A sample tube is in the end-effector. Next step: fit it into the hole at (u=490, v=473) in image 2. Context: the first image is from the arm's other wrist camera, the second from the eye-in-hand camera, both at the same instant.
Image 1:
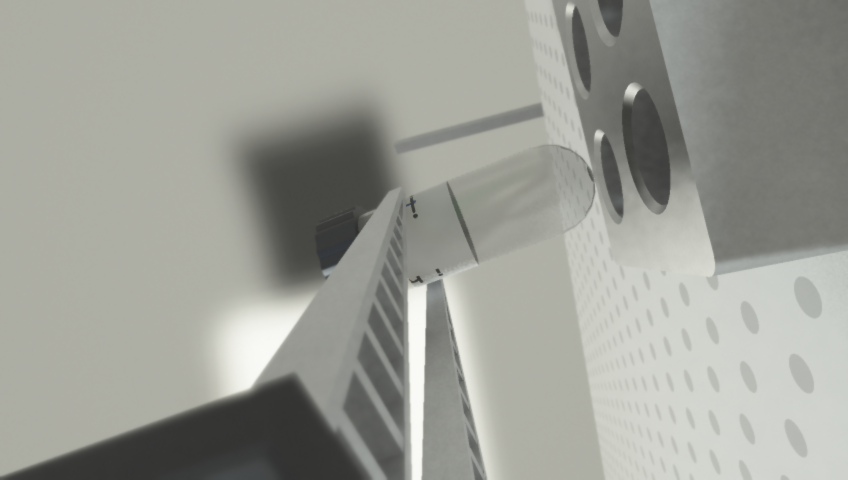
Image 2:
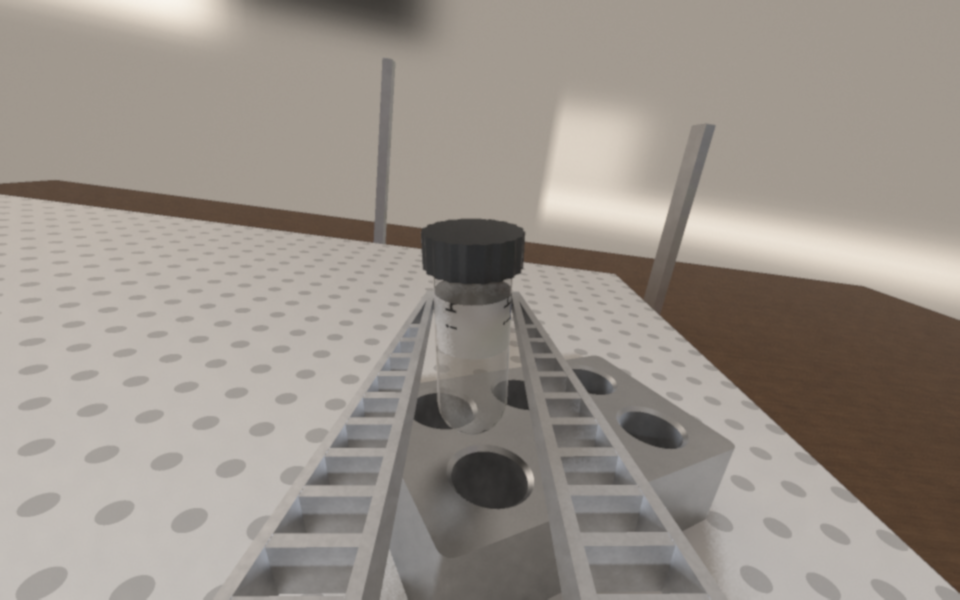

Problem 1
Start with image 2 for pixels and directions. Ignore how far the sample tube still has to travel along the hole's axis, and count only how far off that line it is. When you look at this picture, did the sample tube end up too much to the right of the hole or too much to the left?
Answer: left
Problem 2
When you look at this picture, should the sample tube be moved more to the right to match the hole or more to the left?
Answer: right
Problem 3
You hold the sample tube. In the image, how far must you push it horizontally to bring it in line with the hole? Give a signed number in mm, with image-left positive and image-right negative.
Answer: -10.4 mm
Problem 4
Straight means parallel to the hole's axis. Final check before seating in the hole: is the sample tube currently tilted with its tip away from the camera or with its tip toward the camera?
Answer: It is tilted with its tip 5° away from the camera.
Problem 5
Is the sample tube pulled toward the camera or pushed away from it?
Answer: pushed
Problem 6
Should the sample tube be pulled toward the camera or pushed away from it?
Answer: pulled
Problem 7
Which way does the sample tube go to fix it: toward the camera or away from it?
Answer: Toward the camera, 13.2 mm.
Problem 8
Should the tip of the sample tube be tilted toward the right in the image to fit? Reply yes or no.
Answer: no
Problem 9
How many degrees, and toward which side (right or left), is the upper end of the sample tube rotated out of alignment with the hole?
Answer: 6° to the left
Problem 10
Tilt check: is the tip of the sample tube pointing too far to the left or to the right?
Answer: right
